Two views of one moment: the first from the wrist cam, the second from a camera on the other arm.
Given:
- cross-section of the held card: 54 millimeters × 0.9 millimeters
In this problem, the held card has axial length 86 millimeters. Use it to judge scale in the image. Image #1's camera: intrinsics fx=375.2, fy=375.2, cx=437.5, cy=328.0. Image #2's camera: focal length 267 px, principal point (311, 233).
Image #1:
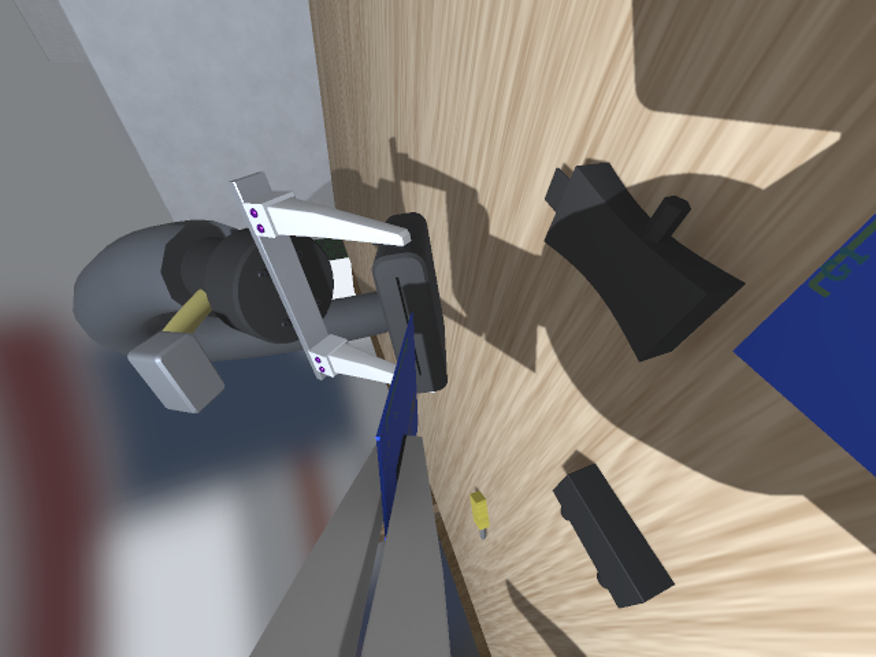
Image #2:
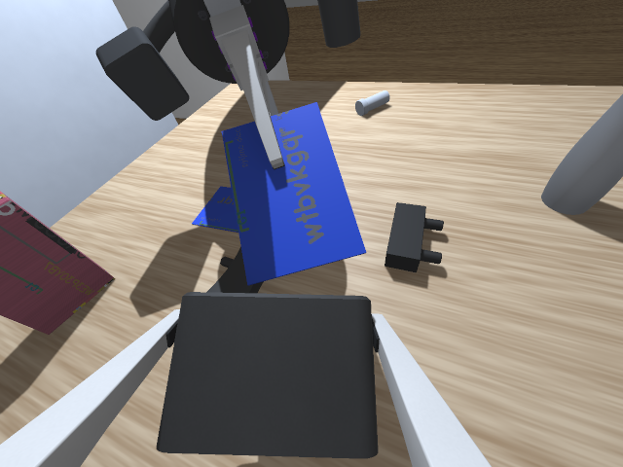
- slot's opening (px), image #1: (409, 330)
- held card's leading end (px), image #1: (414, 370)
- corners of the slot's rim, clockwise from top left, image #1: (396, 279), (399, 279), (421, 373), (419, 373)
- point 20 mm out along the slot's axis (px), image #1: (407, 359)
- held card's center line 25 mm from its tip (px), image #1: (409, 399)
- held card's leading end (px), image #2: (306, 269)
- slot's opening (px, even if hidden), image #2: (273, 295)
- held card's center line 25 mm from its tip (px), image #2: (293, 218)
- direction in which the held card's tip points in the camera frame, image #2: [0.24, 0.92, -0.32]
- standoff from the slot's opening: 11.6 mm
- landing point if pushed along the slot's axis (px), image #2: (305, 296)
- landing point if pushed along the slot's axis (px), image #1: (415, 354)
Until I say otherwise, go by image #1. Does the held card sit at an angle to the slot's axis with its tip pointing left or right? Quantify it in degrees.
3 degrees right
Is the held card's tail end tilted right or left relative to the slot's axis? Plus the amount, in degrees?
3 degrees left
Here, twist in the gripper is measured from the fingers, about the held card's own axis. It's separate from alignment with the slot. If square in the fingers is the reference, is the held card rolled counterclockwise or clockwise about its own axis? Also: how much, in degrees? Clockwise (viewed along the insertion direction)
0 degrees
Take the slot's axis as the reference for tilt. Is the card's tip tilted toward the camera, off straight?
No.
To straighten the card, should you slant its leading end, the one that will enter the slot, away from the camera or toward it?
toward
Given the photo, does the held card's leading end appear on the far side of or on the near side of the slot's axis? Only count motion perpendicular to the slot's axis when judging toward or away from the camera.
far side
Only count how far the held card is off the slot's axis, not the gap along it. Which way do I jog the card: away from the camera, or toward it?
toward
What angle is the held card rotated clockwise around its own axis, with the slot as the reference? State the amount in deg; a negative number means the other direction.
7
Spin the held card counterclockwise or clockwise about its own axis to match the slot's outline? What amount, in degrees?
7 degrees counterclockwise
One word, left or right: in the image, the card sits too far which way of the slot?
right
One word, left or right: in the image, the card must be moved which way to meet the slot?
left
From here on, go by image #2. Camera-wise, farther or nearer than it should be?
Nearer
